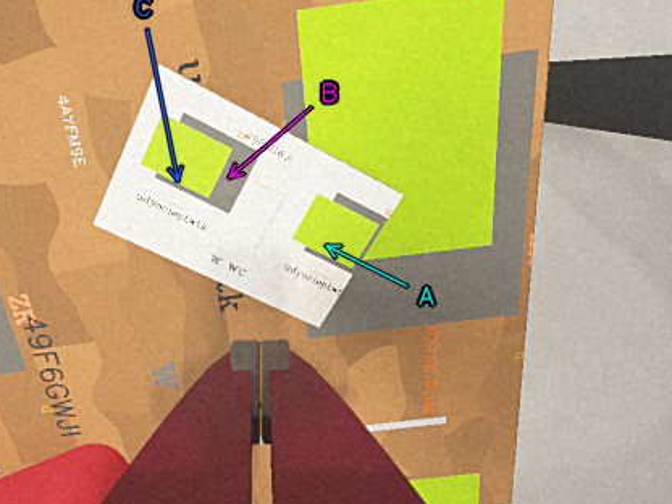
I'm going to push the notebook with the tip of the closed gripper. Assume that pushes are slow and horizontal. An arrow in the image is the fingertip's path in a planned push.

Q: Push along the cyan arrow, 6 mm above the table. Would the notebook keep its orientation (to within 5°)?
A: Yes

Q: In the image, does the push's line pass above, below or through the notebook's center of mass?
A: Through it

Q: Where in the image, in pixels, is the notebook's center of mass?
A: (247, 206)

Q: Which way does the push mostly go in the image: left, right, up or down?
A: left
